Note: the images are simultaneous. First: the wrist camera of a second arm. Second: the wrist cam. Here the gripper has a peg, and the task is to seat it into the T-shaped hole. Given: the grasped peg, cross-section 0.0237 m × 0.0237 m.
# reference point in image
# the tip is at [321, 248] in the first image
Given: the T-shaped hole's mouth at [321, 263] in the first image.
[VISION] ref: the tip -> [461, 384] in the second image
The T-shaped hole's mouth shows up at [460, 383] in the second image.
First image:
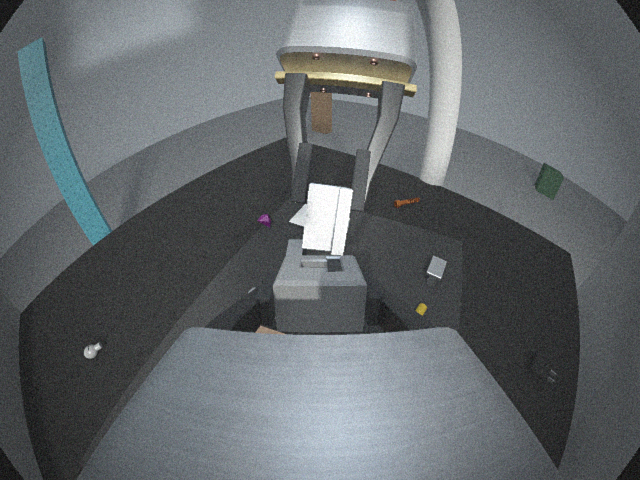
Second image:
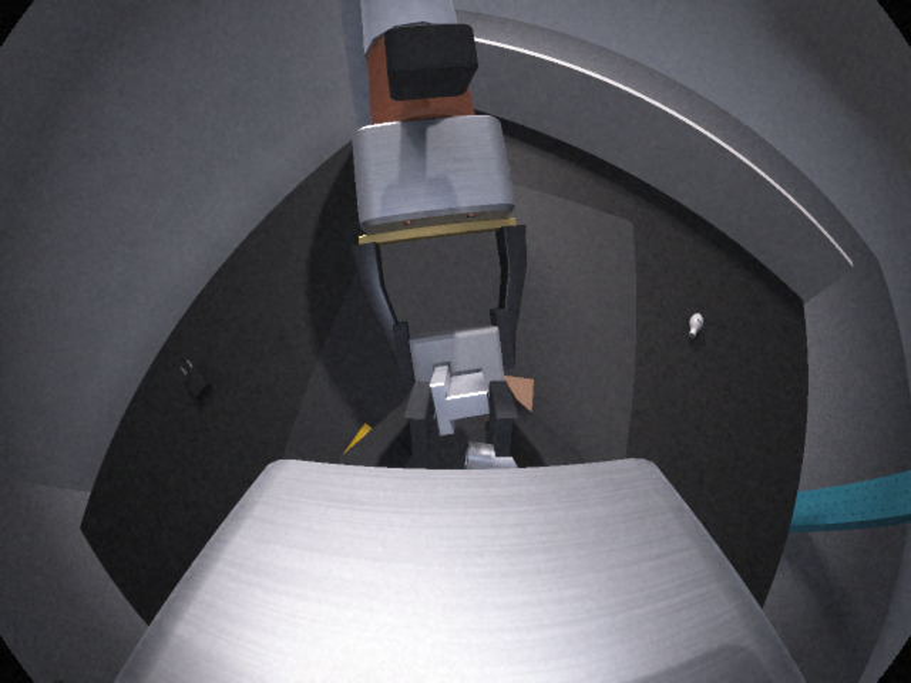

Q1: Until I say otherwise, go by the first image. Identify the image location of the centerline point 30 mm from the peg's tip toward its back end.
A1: [327, 200]
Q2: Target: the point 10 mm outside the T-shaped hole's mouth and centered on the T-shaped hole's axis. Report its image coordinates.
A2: [321, 248]
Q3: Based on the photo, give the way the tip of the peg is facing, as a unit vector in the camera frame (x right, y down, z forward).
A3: [-0.12, 0.96, 0.25]
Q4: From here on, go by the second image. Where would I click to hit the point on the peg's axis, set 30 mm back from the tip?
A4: [461, 401]
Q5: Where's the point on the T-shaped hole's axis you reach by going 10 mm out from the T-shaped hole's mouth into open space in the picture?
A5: [462, 388]
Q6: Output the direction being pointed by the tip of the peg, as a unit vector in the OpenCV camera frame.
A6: [0.02, -0.12, 0.99]
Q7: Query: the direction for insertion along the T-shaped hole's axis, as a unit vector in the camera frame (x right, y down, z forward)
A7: [-0.11, -0.11, 0.99]
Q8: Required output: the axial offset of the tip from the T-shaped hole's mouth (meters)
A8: 0.0108 m
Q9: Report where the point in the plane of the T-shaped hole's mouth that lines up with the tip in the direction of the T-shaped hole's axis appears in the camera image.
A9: [459, 380]
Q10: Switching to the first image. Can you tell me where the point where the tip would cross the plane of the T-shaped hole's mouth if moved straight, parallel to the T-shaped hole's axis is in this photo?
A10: [321, 264]
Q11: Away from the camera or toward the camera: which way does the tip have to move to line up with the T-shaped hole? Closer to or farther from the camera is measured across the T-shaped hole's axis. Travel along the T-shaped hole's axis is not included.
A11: away
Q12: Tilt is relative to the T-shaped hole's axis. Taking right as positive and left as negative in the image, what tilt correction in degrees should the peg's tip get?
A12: 7°
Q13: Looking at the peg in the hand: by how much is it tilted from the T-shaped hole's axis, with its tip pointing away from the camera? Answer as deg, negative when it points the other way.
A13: 0
